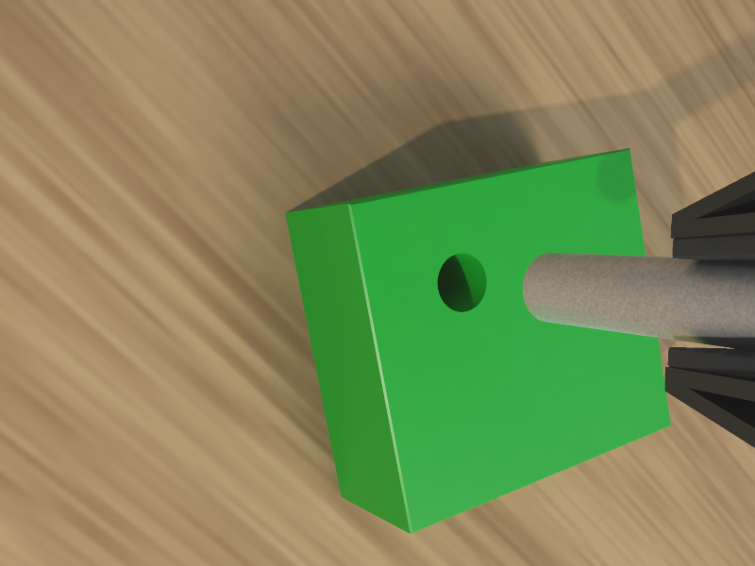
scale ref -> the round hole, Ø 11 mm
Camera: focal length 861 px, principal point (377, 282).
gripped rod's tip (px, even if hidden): (545, 286)
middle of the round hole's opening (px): (462, 282)
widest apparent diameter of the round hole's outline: 59 px
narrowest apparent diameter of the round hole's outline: 49 px
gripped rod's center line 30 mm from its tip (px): (707, 301)
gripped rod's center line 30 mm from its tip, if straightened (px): (701, 291)
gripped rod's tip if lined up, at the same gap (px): (563, 285)
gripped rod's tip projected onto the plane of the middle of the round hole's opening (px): (446, 283)
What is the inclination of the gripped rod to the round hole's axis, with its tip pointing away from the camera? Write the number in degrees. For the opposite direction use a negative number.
-2
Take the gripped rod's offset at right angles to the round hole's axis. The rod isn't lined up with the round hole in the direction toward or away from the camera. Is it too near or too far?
Too near
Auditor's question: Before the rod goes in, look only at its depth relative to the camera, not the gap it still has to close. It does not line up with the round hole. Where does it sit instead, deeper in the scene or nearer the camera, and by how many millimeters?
Nearer the camera, 3.6 mm
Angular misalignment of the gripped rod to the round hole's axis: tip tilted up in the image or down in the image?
up
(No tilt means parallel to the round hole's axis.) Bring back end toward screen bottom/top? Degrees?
Toward screen top, 2°
